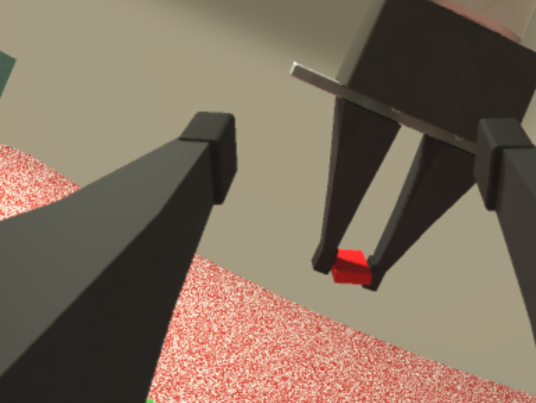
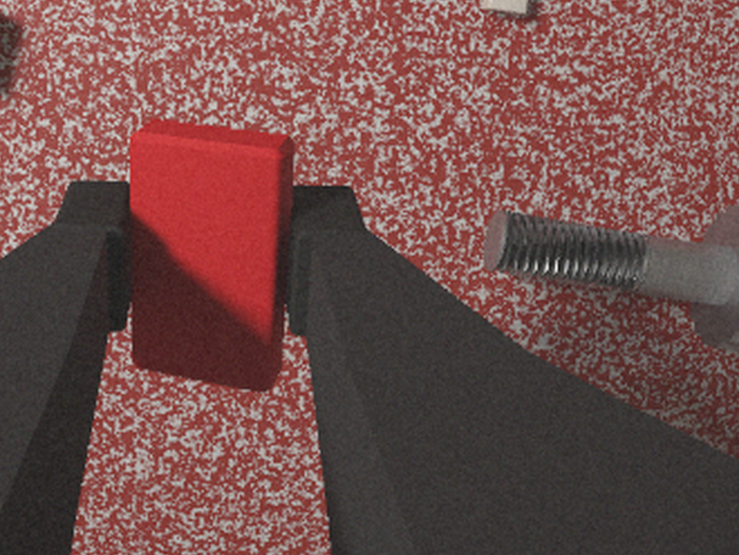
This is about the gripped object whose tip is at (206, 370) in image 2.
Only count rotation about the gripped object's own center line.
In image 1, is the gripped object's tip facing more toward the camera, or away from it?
Toward
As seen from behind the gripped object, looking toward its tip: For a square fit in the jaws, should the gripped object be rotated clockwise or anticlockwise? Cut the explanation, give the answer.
Anticlockwise
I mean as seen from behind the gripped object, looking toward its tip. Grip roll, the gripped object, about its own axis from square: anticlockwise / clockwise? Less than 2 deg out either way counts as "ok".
Clockwise
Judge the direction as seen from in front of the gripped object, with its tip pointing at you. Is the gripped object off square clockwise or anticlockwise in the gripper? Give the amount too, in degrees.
17.7 deg anticlockwise
